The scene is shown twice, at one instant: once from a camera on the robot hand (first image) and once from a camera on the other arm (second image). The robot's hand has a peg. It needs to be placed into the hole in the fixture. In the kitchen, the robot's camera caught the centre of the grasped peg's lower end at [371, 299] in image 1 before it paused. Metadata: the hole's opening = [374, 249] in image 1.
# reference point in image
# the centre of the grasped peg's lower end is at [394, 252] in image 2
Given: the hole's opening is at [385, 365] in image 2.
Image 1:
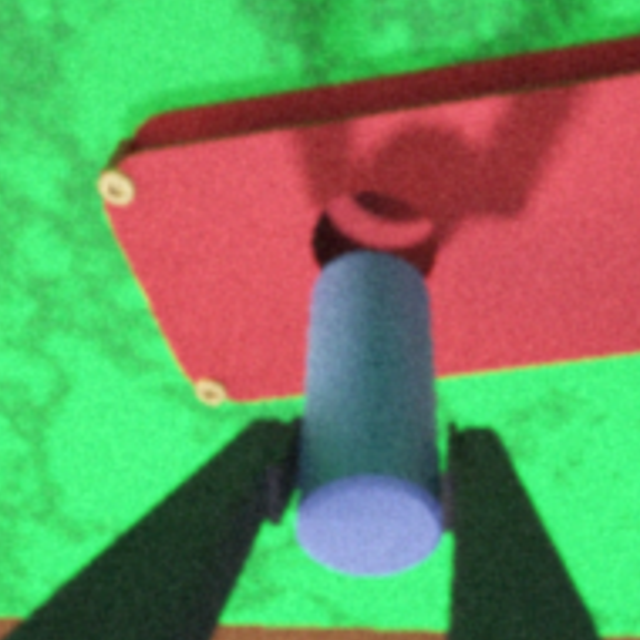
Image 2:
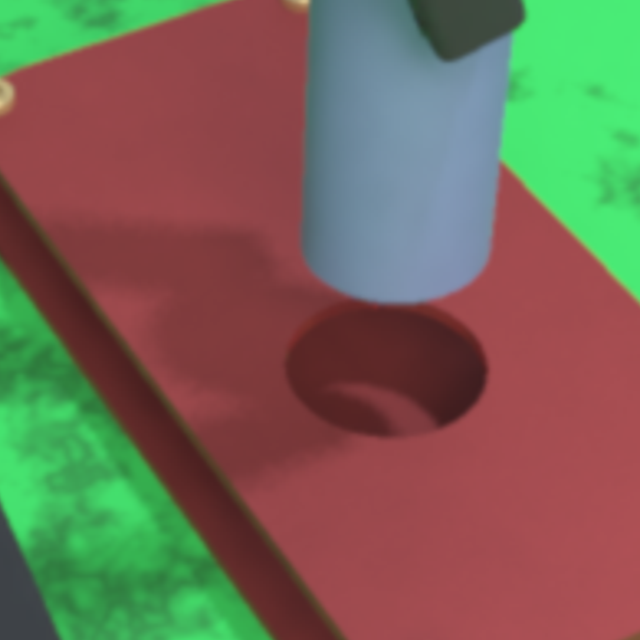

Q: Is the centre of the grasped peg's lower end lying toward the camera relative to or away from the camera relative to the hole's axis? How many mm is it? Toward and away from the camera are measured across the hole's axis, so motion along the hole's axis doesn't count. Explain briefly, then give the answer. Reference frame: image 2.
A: Image 2: tip at [394, 252], hole at [385, 365]
Image 1: tip at [371, 299], hole at [374, 249]
Let g be the gap along the axis, d the offset away from image 2's camera, and s the offset to the right in image 2
s ≈ -0.5 mm
In image 2 it looks 13.8 mm out along the axis: 0.72 g + 0.69 d = 13.8
In image 1 it looks 1.0 mm across the axis (right is positive): 0.97 d - 0.24 s = 1.0
Solving: g = 18.3 mm, d = 0.9 mm
Answer: Away, 0.9 mm
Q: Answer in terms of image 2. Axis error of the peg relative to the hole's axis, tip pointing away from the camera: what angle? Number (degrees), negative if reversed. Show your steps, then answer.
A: If it were straight, the peg would be seen about 49° from end-on
It's seen about 53° from end-on
Its rear end leans 53 - 49 = 4° away from the camera, so its tip points toward the camera
Answer: -4
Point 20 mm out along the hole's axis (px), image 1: [365, 305]
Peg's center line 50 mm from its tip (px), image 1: [371, 478]
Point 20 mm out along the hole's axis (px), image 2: [398, 247]
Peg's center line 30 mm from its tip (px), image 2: [409, 38]
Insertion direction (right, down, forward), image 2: [0.04, 0.63, 0.77]
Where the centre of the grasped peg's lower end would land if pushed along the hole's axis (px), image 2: [382, 359]
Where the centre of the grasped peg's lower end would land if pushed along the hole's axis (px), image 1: [379, 248]
